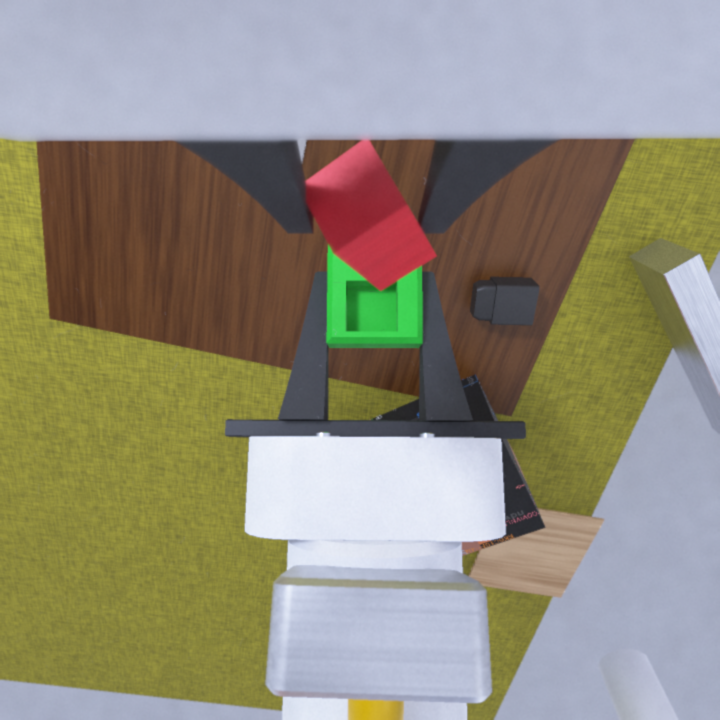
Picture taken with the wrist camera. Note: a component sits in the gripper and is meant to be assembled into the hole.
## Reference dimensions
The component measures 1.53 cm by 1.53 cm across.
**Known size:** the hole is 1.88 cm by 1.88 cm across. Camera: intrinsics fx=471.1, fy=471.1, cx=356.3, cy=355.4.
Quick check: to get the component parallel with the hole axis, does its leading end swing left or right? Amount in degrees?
18 degrees left
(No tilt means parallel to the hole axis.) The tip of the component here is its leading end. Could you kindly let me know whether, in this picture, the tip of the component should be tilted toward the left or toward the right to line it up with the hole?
The tip should be tilted toward the left.
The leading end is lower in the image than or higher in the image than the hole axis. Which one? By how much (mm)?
1.7 mm higher
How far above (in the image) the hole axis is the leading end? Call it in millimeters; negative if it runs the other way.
+1.7
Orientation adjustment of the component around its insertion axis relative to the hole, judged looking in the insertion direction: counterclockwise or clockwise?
clockwise
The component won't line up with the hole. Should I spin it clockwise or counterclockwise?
Spin it 28° clockwise.
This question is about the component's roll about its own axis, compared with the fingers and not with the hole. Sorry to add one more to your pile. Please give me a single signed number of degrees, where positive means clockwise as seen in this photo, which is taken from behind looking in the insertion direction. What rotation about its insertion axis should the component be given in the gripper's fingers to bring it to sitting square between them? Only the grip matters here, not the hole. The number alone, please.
28
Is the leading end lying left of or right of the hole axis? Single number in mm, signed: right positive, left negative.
+4.3
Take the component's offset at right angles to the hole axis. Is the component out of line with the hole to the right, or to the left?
right
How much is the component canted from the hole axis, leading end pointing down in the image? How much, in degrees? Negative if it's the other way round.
0
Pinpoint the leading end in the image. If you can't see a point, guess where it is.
(393, 247)
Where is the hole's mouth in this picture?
(371, 305)
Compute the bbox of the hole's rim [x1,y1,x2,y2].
[345, 280, 397, 331]
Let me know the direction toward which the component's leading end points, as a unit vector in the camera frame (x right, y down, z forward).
[0.33, 0.09, 0.94]
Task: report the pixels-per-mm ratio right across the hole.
2.8
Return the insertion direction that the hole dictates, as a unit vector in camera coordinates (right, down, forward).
[0.02, 0.10, 0.99]
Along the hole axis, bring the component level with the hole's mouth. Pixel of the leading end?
(383, 301)
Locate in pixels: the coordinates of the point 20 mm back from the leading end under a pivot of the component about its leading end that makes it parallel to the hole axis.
(399, 213)
